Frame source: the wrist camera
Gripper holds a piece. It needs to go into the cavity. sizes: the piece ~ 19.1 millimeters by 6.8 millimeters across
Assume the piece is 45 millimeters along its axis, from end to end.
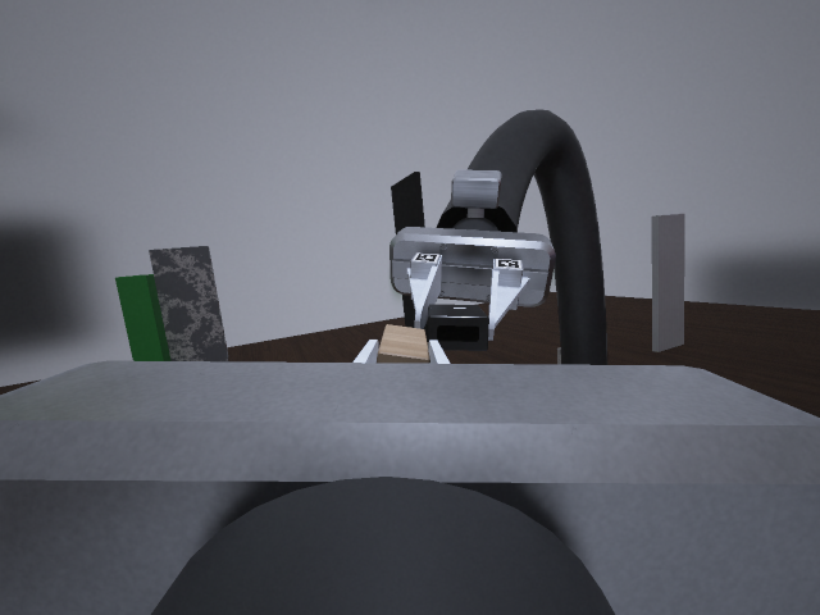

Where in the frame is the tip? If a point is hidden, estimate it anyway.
(404, 333)
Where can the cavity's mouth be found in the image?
(458, 333)
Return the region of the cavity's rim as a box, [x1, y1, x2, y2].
[436, 325, 479, 342]
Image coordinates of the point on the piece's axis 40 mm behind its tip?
(403, 359)
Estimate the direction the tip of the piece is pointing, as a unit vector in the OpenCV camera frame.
[-0.01, -0.17, 0.99]
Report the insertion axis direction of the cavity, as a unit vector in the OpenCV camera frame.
[0.05, -0.17, 0.98]
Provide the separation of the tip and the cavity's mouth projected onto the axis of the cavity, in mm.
0.6 mm
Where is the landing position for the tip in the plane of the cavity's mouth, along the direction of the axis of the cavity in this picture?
(404, 333)
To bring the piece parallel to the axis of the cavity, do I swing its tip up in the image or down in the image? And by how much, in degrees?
Up, 0.2°
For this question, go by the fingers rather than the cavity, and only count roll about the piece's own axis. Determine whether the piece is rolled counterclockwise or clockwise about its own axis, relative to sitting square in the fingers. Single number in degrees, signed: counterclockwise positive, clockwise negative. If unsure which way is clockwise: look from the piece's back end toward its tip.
-7.5
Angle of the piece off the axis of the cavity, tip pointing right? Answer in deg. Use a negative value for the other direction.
-3.0
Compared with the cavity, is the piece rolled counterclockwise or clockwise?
Clockwise
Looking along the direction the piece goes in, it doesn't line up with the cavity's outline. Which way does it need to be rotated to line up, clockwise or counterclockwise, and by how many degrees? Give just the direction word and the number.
counterclockwise 7.5
